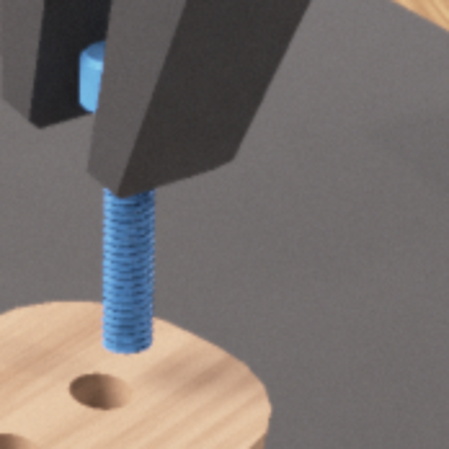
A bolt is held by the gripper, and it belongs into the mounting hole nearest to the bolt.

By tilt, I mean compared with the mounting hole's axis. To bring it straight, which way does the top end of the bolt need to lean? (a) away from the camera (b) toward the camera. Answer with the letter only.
b
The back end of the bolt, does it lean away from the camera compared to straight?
Yes
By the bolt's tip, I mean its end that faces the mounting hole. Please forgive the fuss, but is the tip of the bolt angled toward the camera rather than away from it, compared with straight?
Yes
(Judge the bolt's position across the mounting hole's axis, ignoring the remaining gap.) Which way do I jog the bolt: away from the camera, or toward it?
toward
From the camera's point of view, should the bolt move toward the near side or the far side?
Toward the near side.
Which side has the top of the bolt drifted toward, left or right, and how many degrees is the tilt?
Left, 6.9°
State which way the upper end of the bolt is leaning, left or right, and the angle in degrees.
Left, 6.9 degrees
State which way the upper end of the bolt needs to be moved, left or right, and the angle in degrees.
Right, 6.9 degrees
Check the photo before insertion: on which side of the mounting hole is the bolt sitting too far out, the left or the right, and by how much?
The right, 1.9 mm
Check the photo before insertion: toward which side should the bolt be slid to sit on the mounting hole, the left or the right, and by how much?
The left, 1.9 mm
